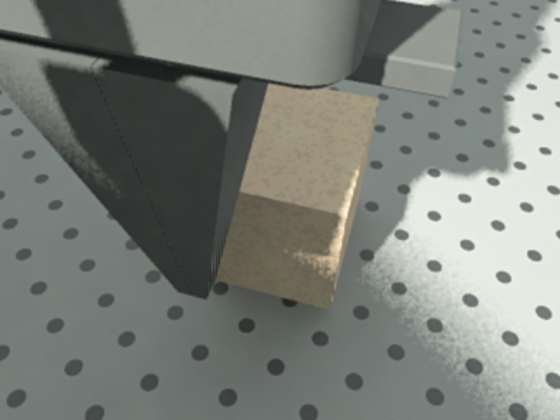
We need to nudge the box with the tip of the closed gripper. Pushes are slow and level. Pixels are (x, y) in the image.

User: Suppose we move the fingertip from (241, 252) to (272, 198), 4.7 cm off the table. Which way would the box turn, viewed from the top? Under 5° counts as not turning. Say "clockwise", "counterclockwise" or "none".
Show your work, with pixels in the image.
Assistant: In the image, it goes mostly up.
The center of mass is at (293, 192). Projected to the push's height, it's at (294, 156).
The push's line passes through the center of mass.
Pushing up, through the center of mass, slides it with almost no turn.
Answer: none
